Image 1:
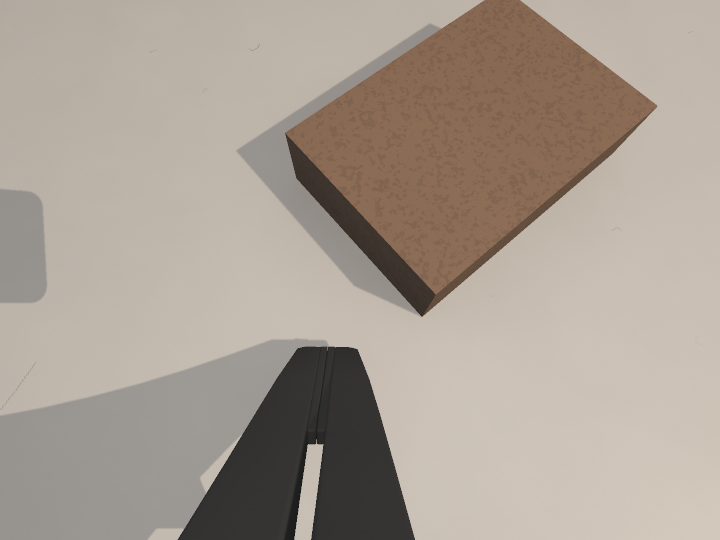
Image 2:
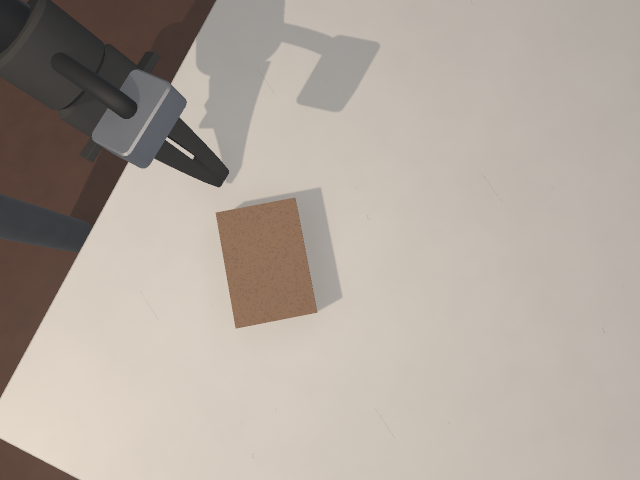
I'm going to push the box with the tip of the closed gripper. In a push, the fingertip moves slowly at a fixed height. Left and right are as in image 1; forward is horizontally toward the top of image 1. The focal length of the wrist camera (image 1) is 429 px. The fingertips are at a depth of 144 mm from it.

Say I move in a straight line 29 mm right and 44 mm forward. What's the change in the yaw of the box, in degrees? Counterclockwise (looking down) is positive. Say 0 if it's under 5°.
0

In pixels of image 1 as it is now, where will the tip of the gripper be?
[408, 232]

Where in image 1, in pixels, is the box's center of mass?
[464, 144]

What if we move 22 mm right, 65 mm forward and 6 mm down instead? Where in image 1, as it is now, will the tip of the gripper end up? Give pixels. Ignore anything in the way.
[386, 191]
